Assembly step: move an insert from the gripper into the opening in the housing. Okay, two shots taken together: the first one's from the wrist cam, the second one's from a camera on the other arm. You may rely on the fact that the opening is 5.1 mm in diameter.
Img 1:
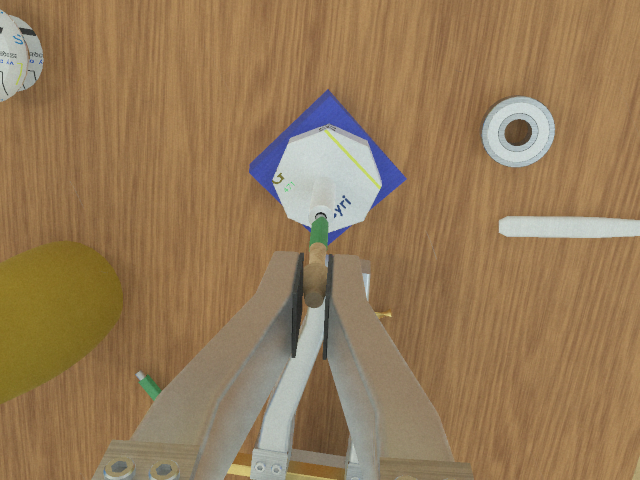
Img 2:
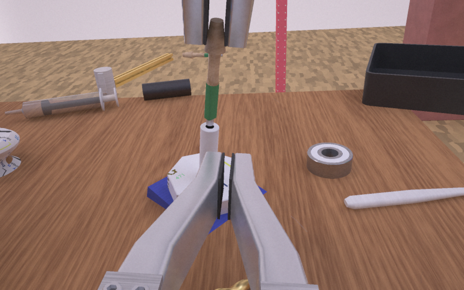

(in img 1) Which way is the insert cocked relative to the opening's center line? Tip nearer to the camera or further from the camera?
Nearer

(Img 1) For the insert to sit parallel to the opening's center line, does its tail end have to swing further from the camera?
No

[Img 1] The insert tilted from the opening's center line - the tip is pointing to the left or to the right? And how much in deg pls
Left, 1 degree
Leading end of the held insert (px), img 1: [320, 218]
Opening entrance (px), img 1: [320, 217]
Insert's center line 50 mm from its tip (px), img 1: [315, 281]
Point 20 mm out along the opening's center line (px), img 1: [318, 236]
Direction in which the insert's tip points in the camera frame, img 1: [0.04, -0.47, 0.88]
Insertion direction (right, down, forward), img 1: [0.05, -0.41, 0.91]
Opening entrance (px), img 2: [209, 126]
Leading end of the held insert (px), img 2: [209, 123]
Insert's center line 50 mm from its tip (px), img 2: [215, 43]
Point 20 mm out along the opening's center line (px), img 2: [211, 96]
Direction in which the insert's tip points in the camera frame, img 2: [-0.09, 0.77, 0.63]
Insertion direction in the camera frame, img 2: [-0.07, 0.81, 0.58]
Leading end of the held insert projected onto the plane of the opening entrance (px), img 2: [209, 126]
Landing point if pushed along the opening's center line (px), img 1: [320, 217]

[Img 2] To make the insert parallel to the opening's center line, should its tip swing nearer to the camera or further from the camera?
Nearer

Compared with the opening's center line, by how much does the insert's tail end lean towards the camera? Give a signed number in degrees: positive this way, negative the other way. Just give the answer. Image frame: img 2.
4
